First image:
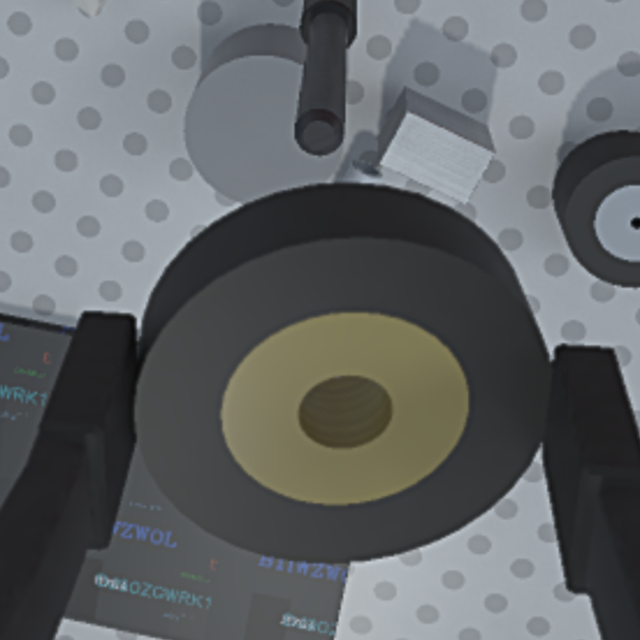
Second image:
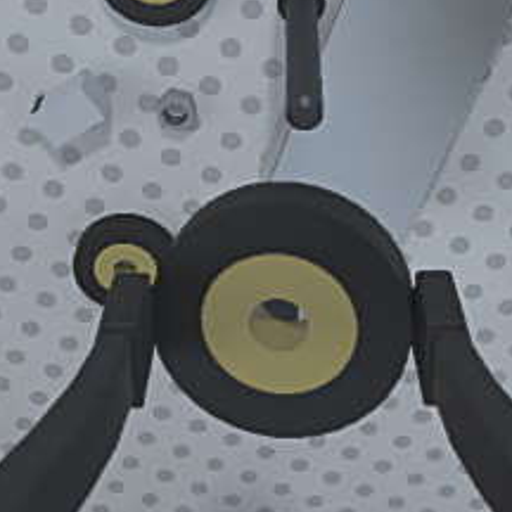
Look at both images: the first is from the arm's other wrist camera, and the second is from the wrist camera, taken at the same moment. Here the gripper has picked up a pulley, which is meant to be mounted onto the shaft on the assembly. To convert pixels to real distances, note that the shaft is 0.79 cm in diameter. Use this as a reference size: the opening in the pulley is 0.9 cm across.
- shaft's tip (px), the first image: (318, 135)
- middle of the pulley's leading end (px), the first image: (333, 342)
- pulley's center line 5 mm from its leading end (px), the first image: (339, 377)
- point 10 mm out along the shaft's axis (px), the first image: (316, 161)
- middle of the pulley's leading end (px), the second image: (287, 296)
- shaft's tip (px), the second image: (304, 117)
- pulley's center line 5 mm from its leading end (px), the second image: (283, 311)
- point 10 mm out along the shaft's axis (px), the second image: (305, 141)
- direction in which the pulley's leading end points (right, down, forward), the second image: [0.13, -0.36, 0.92]
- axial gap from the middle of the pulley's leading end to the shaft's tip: 58.5 mm
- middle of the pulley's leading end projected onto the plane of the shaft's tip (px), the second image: (287, 121)
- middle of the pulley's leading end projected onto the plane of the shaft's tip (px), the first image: (341, 130)

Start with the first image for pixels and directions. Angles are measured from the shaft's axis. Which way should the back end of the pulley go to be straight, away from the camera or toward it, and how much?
Toward the camera, 9 degrees.

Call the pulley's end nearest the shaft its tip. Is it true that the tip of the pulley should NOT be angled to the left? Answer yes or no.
yes

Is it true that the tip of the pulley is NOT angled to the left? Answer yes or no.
no

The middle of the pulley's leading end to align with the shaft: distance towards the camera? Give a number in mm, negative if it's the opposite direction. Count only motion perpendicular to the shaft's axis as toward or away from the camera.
-1.1

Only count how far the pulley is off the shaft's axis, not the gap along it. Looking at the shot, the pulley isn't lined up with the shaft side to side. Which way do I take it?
Left

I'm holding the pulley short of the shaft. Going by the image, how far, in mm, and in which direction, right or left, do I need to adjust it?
3.4 mm, left
